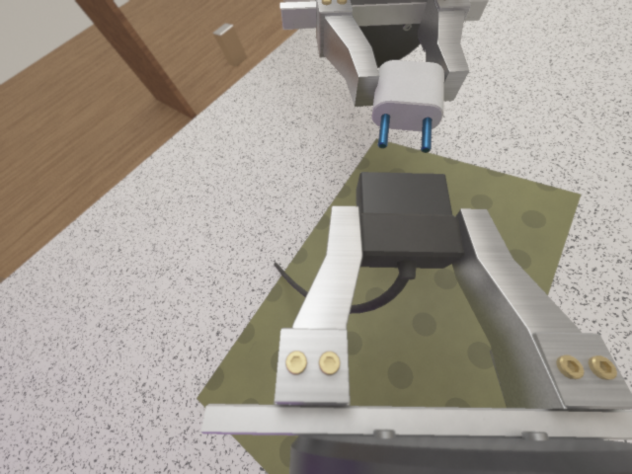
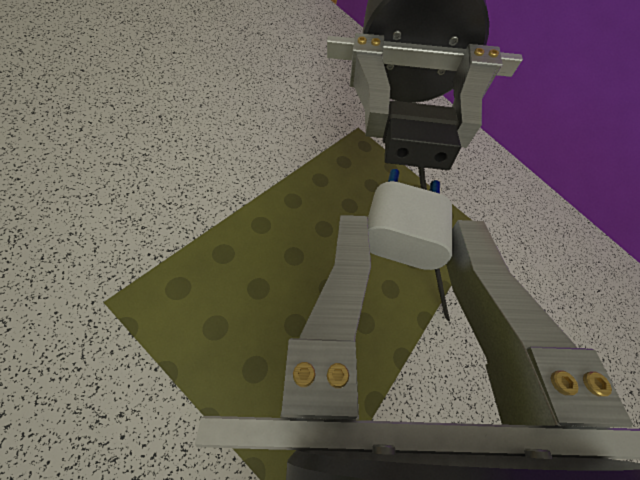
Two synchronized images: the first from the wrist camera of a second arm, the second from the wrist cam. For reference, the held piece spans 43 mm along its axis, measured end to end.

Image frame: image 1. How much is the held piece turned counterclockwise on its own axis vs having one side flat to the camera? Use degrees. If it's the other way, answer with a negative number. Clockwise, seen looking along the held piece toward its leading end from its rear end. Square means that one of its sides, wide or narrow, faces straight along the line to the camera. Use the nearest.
10
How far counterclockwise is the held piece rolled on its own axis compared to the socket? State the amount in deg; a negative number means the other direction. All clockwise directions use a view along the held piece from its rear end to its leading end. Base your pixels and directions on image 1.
-4
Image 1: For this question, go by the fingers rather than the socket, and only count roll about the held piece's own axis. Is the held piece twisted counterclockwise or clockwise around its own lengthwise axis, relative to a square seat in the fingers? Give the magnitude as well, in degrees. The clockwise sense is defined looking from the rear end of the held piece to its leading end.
Clockwise, 4°
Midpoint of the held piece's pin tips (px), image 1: (404, 148)
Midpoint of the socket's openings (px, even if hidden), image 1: (398, 182)
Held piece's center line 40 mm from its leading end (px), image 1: (409, 81)
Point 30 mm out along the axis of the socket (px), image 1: (392, 126)
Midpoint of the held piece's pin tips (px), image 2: (414, 177)
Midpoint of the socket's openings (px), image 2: (421, 155)
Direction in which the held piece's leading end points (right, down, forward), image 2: [0.28, -0.74, 0.62]
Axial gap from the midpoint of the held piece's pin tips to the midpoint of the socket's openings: 0.018 m
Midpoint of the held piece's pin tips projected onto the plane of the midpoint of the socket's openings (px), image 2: (413, 154)
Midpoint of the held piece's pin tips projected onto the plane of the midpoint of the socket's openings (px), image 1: (408, 182)
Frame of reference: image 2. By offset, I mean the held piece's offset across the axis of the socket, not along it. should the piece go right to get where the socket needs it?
yes
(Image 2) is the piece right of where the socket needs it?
no
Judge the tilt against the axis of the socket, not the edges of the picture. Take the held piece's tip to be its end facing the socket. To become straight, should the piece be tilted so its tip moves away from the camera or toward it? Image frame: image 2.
It should be tilted so its tip moves toward the camera.
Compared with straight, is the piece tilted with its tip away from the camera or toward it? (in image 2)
It's tilted with its tip away from the camera.
